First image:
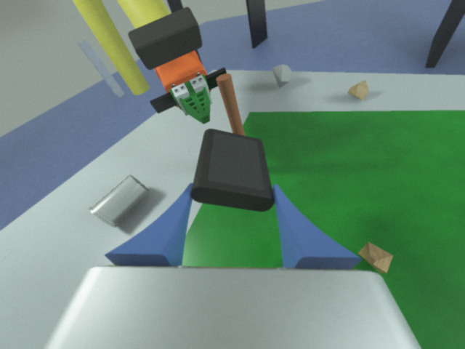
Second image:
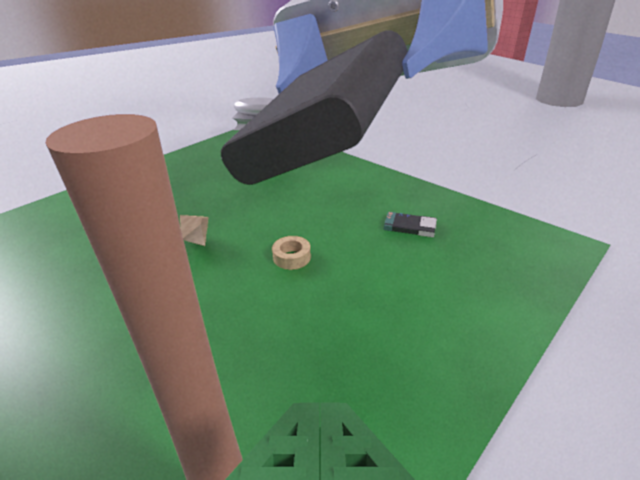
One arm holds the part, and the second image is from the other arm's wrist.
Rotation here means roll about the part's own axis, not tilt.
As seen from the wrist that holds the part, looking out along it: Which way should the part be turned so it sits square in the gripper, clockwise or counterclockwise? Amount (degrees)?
Counterclockwise, 14°
